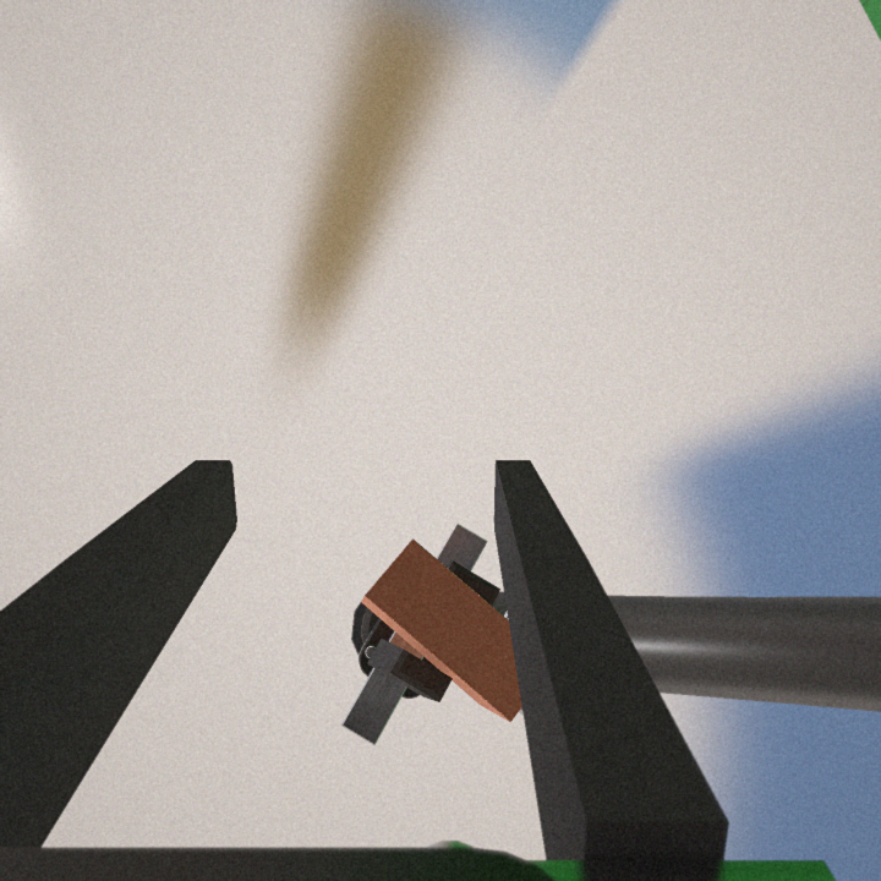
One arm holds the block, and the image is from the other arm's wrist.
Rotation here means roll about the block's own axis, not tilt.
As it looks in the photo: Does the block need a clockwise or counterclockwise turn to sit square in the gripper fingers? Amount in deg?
counterclockwise, 10°
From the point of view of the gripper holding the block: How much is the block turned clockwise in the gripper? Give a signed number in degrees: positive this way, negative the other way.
-10
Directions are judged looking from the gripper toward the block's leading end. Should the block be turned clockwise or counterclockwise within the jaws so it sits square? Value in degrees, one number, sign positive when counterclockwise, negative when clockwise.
-10
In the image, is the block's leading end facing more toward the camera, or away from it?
toward
